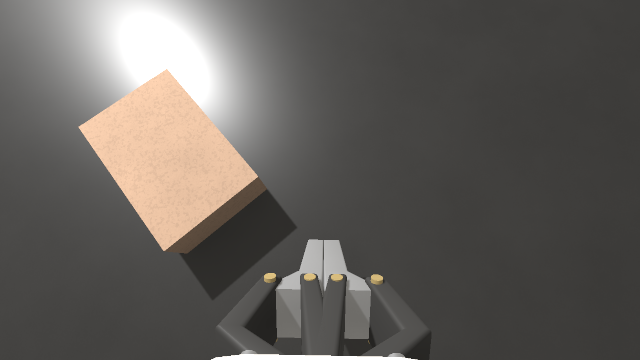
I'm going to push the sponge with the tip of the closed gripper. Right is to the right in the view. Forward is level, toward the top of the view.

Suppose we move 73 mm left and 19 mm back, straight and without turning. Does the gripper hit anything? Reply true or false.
false

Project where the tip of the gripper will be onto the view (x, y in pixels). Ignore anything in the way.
(181, 296)

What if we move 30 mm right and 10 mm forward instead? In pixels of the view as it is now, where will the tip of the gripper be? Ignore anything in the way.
(378, 238)

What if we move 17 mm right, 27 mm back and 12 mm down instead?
(354, 310)

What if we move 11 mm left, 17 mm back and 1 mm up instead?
(301, 293)
